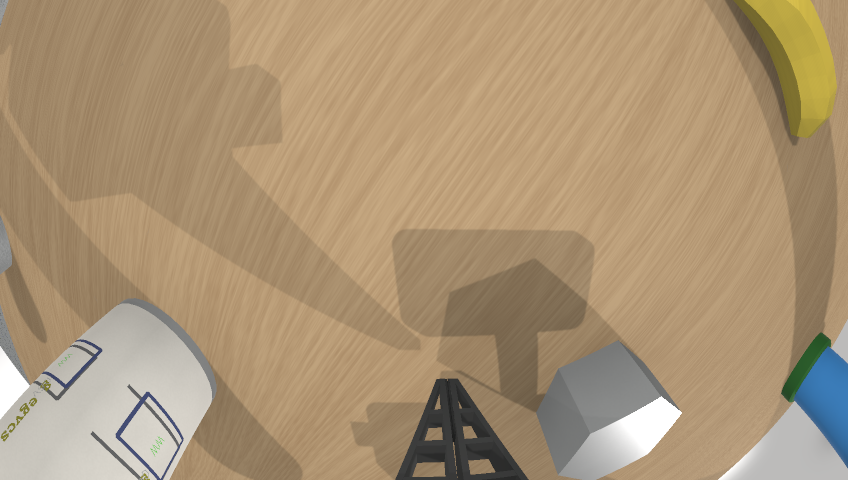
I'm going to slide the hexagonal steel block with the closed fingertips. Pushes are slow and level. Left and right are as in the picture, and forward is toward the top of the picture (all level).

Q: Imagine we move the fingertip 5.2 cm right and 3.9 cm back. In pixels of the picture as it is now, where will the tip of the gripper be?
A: (558, 430)

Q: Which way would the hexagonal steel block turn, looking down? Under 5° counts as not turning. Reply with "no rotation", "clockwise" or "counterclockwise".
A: counterclockwise
